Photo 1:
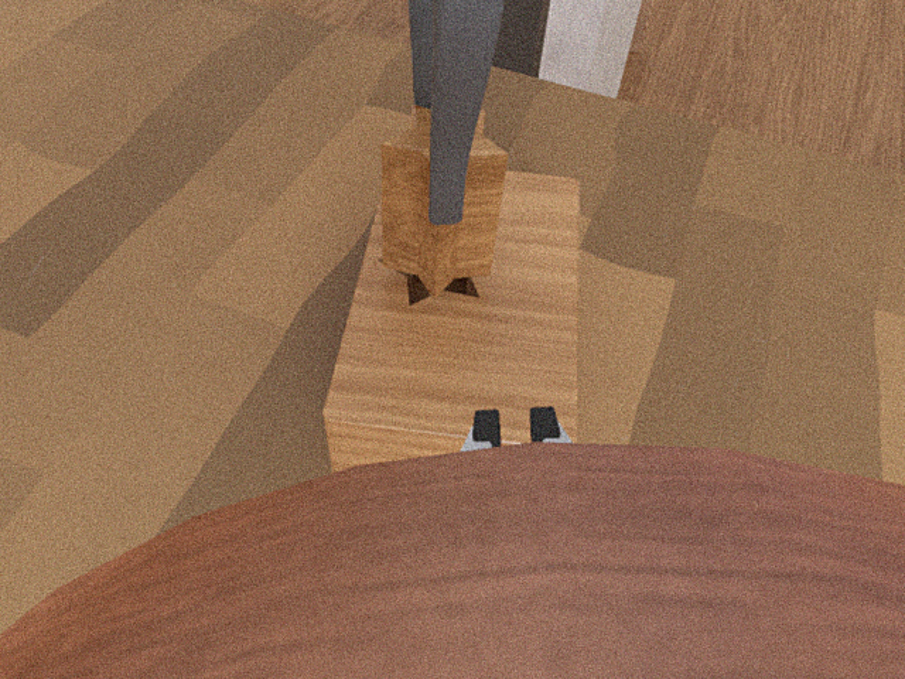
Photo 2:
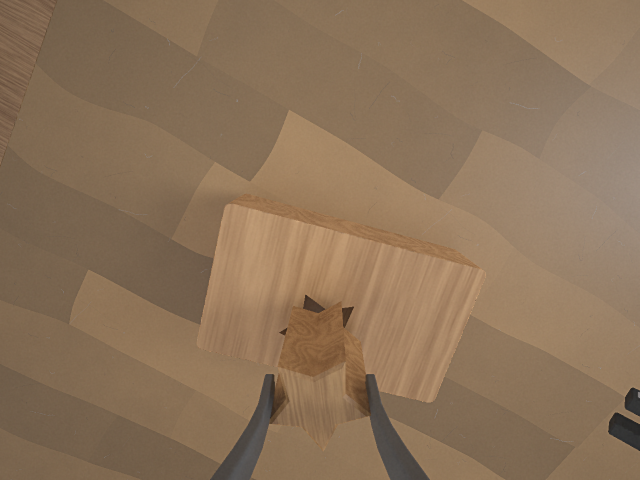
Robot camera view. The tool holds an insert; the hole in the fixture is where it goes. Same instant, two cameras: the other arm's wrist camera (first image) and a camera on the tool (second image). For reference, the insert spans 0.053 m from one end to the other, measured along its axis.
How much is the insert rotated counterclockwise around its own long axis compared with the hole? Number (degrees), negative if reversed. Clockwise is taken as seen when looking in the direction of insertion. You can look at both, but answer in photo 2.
22
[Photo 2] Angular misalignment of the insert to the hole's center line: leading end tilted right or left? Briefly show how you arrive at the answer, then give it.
Leading end at [321, 332]
50 mm back along its center line: [317, 400]
If it were straight, that would be at [321, 403]
The difference has a component of 4.3 px left
At about 2.78 px/mm, that's 4.3 / 2.78 = 1.5 mm
Its tail end leans asin(1.5 / 50) = 2° that way, so its leading end points right
Answer: right
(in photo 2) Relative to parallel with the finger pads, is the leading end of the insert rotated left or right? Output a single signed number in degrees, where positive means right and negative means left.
2
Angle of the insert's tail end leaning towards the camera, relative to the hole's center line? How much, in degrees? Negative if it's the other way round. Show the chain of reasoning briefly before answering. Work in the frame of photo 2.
If it were straight, the insert would be seen about 29° from end-on
It's seen about 28° from end-on
Its tail end leans 29 - 28 = 1° towards the camera, so its leading end points away from the camera
Answer: 1
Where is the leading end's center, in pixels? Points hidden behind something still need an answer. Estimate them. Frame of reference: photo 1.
[437, 261]
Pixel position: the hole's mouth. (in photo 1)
[435, 266]
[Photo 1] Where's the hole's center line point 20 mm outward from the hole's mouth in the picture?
[437, 225]
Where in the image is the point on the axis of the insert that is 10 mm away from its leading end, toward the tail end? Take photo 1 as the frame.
[438, 240]
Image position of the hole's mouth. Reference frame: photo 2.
[320, 330]
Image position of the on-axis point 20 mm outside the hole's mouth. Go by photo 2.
[320, 353]
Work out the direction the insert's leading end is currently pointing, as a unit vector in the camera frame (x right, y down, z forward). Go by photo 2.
[0.03, -0.23, 0.97]
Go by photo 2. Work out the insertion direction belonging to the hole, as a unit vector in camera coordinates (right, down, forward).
[0.00, -0.25, 0.97]
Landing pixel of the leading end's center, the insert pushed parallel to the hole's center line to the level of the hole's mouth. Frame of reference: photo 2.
[321, 329]
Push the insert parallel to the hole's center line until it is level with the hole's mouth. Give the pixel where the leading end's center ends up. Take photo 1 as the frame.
[437, 266]
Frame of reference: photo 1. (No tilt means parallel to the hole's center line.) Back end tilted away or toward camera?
away
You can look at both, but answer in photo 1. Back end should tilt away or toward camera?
toward
